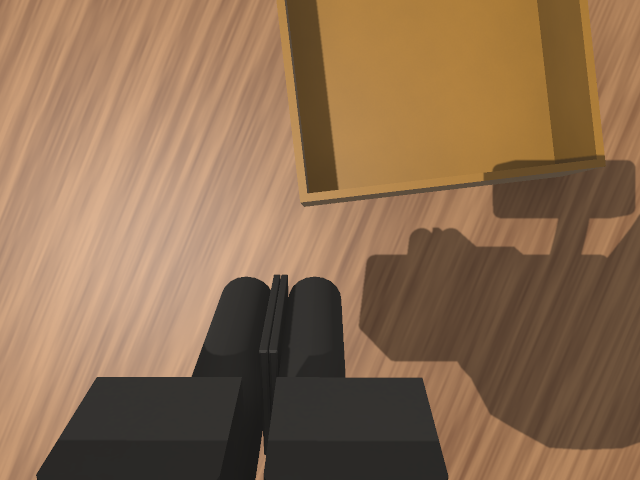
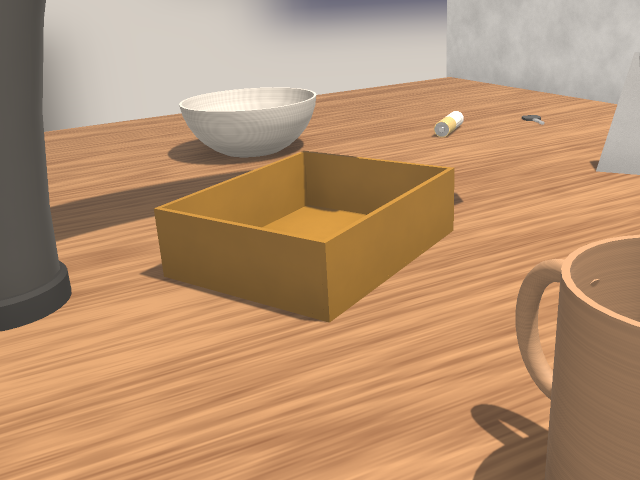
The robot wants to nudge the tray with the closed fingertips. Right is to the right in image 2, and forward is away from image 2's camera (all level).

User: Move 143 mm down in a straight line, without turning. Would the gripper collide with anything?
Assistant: No
